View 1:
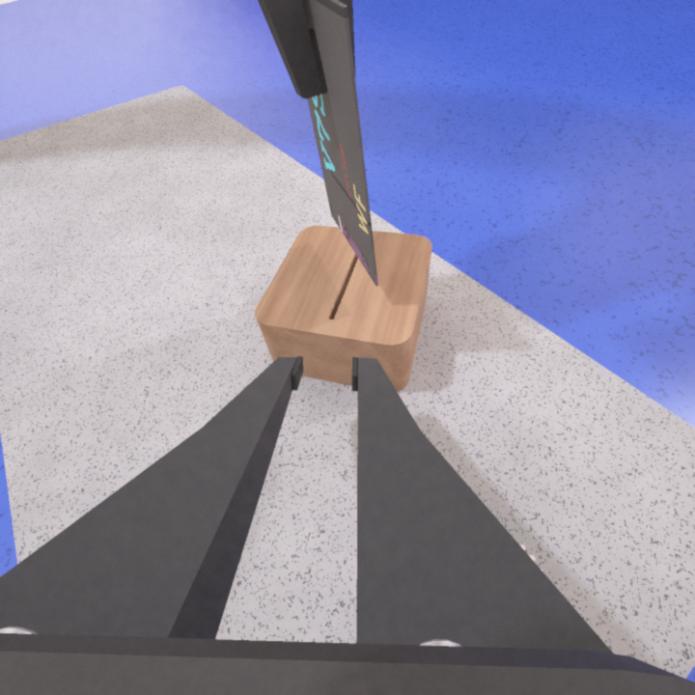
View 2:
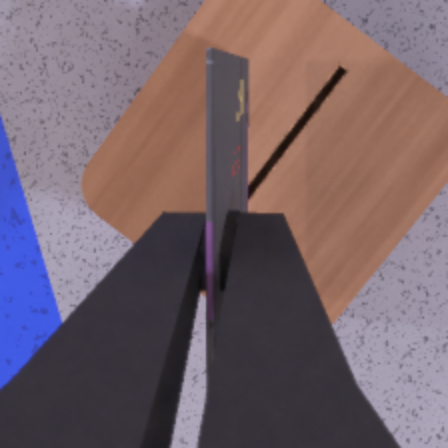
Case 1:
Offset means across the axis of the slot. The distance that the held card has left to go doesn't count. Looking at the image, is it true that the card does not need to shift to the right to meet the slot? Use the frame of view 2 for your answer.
No
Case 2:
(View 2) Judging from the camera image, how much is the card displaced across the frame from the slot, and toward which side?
4.0 mm toward the left
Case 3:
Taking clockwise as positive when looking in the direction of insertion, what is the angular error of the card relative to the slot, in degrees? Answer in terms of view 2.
-37°
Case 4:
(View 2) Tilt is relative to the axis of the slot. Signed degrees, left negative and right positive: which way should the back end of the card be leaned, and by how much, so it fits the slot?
-4°
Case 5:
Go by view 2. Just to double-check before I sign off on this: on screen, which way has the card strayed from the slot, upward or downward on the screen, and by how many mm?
Downward, 2.9 mm
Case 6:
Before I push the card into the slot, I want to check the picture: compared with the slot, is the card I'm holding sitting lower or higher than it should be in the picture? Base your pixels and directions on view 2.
lower
